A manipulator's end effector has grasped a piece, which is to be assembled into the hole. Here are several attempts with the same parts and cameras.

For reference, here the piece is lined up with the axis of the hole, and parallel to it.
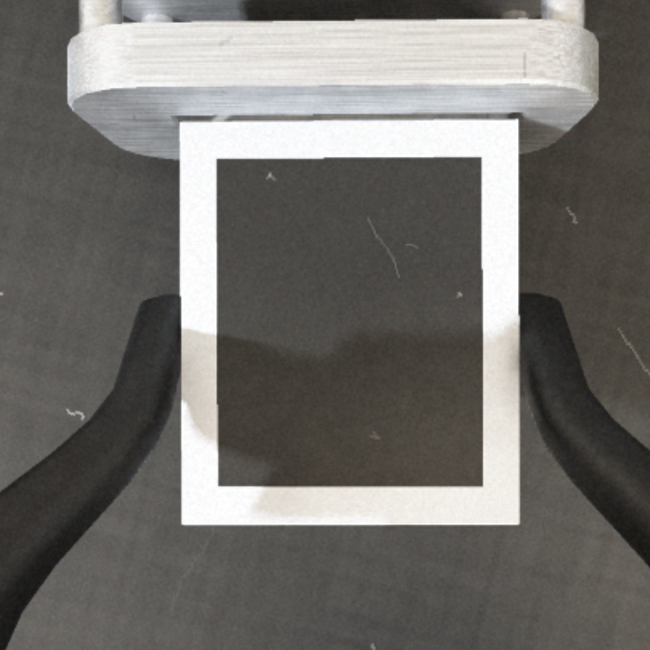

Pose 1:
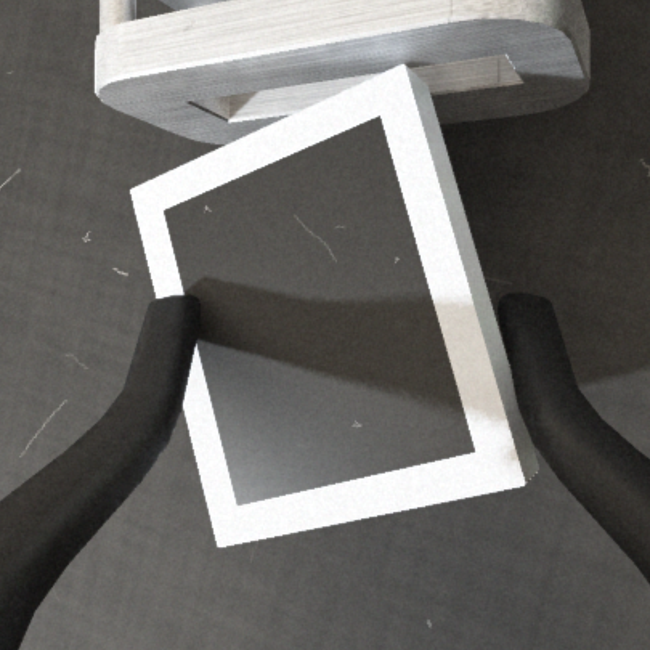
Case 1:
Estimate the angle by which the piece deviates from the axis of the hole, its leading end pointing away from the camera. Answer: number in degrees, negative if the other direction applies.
6.3

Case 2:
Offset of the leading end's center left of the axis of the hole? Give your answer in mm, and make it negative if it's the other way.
10.6

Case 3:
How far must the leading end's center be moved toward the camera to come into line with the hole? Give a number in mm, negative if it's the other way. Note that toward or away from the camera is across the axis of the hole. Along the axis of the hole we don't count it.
0.8

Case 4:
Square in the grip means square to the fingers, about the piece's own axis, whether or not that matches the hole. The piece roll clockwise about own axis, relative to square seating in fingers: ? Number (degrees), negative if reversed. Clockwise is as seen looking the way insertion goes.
-24.5

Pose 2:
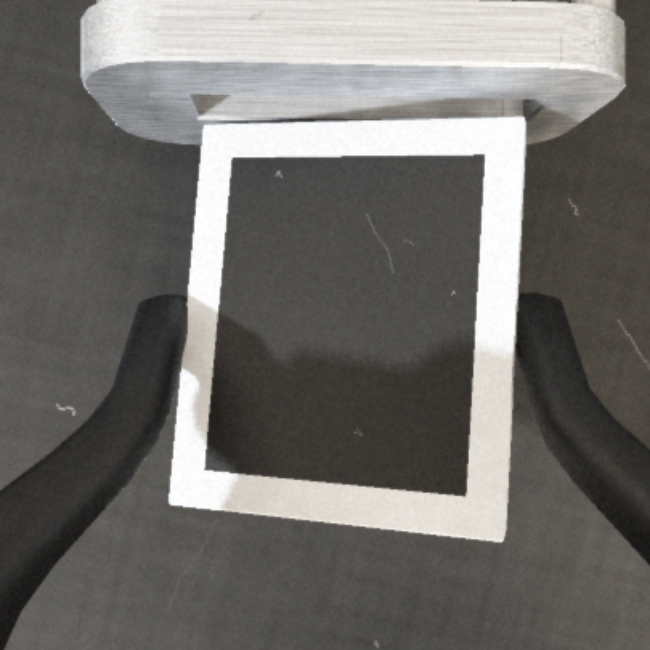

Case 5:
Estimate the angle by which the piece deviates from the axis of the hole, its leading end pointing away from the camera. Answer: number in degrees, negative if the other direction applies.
5.9

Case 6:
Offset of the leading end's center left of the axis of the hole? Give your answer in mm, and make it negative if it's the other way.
0.6

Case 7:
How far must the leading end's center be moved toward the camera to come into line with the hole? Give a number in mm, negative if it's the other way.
4.9

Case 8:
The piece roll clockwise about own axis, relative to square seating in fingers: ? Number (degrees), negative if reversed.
-13.5

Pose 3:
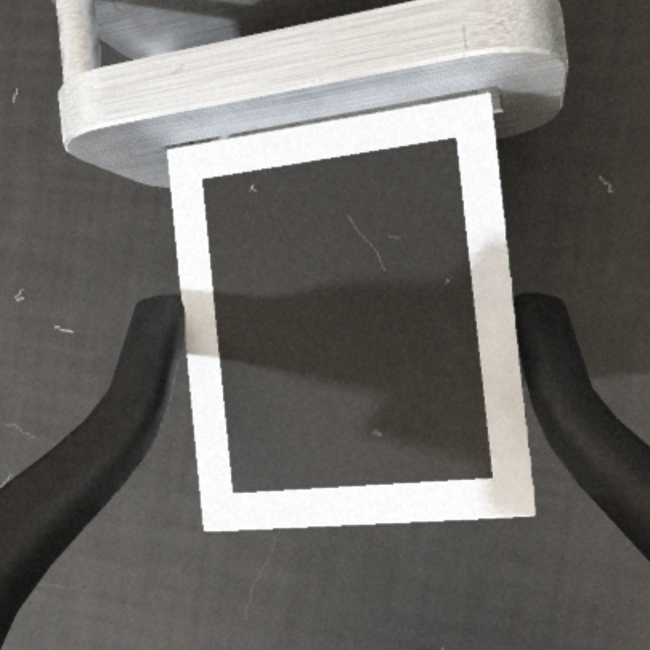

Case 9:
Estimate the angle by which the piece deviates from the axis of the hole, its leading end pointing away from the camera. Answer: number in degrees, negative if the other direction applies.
-0.1

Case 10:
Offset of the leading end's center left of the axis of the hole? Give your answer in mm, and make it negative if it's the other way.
0.4

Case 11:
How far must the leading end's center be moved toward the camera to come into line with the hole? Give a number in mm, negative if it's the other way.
-0.4

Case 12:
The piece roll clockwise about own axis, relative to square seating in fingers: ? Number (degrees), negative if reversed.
-12.9

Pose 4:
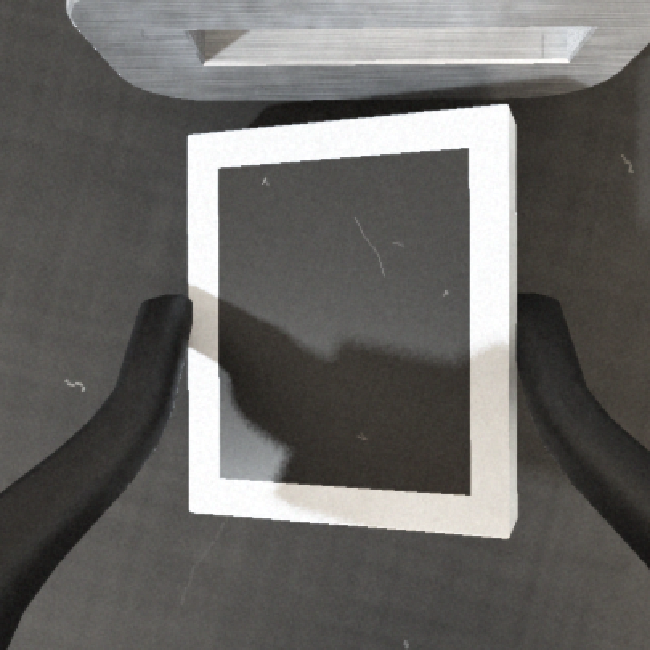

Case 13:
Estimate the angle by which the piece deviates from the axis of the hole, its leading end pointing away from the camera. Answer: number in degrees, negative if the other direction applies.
0.0

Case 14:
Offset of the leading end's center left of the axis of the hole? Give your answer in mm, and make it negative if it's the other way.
5.2

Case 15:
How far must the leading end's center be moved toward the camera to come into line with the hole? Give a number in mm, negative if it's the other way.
12.9

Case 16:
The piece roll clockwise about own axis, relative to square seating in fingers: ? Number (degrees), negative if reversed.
-18.1

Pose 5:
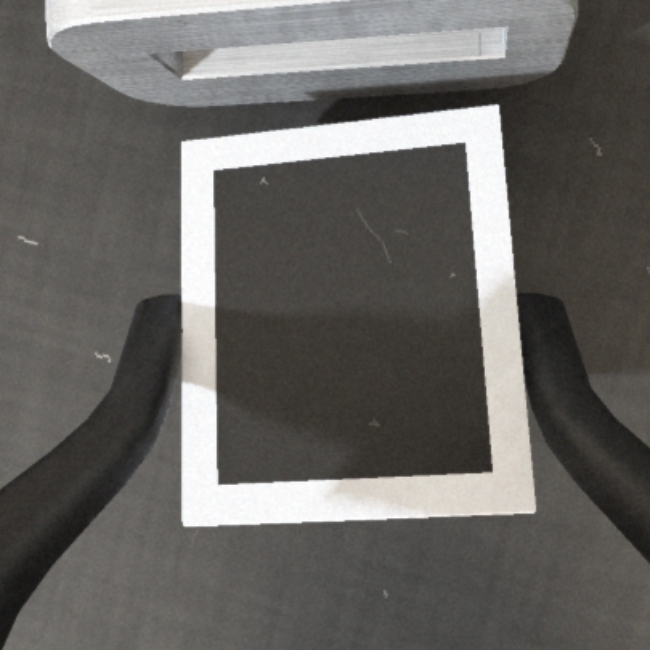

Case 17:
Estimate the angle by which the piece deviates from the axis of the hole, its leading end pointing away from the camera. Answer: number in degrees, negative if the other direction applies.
13.2

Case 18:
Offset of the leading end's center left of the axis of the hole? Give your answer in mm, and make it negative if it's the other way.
-1.5

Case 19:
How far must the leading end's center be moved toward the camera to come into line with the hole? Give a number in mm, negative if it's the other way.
6.9

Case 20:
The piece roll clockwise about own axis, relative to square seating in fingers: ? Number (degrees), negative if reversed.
-8.4

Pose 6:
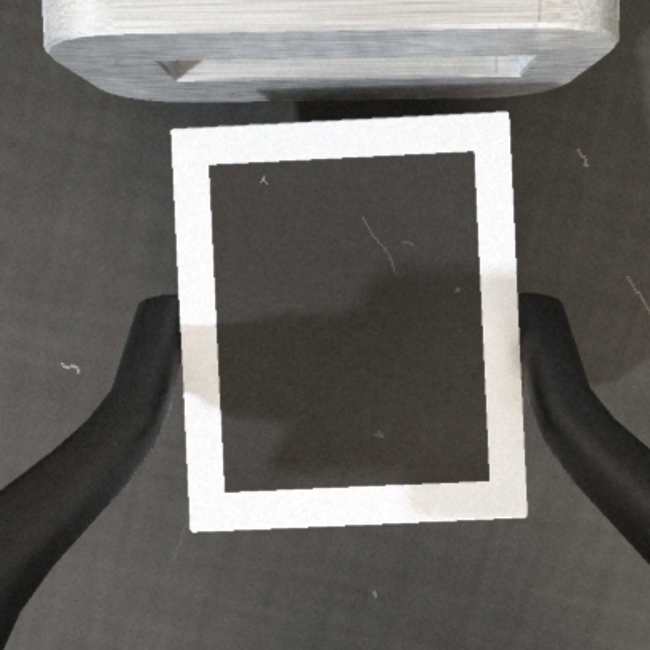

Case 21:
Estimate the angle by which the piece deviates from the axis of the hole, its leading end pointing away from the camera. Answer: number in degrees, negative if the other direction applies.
6.1

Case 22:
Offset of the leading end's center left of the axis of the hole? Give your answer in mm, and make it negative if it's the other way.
1.2

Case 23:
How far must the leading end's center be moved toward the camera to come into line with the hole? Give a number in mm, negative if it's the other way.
6.3

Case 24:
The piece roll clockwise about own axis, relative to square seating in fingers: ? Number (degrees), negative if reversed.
-0.1

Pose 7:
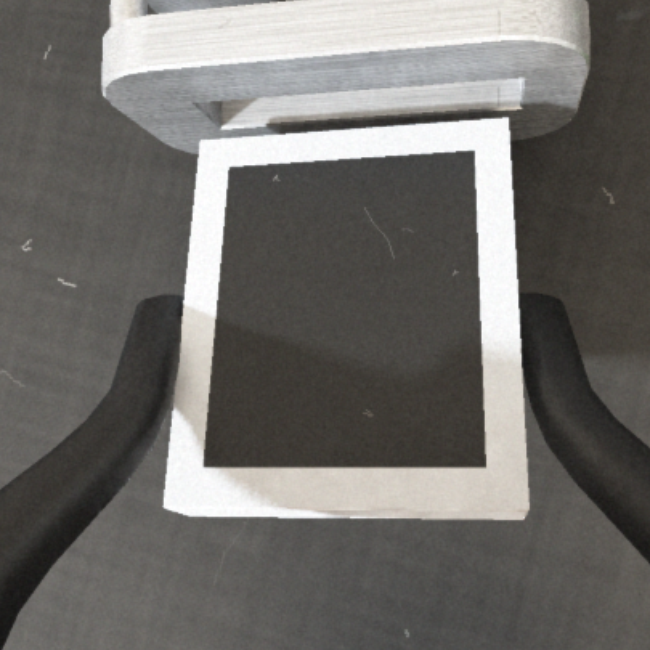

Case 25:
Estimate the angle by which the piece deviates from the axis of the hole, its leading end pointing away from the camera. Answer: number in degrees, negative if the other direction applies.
15.4

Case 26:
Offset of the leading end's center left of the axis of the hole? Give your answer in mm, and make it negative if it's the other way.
0.7

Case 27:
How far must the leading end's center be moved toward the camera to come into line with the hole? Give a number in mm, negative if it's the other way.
2.5

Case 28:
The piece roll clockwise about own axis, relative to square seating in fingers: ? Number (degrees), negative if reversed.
-8.7
